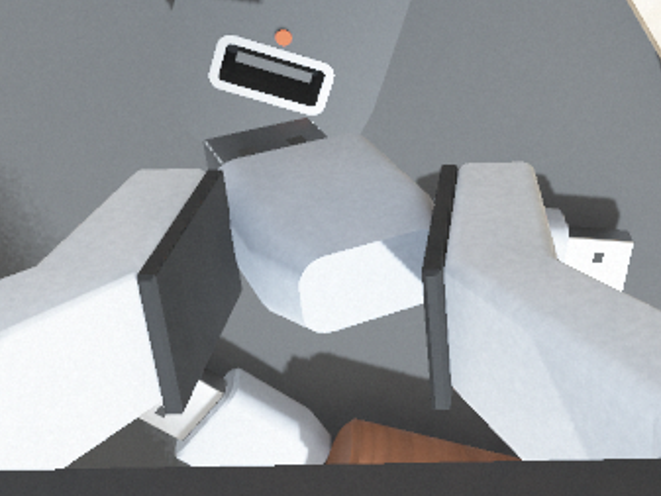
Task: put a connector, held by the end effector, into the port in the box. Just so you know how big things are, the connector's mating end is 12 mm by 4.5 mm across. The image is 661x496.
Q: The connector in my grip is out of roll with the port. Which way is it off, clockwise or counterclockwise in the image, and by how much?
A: Counterclockwise, by 23°.

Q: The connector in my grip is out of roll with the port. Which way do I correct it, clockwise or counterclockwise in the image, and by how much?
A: Clockwise, by 23°.

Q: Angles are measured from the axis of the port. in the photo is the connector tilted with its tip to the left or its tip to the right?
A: left

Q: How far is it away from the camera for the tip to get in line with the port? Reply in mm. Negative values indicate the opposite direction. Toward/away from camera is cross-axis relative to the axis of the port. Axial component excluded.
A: -2

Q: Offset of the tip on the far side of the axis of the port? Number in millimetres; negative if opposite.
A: 2
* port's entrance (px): (272, 75)
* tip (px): (258, 145)
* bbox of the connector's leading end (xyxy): [202, 116, 312, 176]
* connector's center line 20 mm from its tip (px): (322, 219)
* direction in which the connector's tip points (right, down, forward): [-0.51, -0.40, 0.76]
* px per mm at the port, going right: 8.1
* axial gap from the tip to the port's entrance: 19 mm
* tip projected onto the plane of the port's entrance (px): (268, 86)
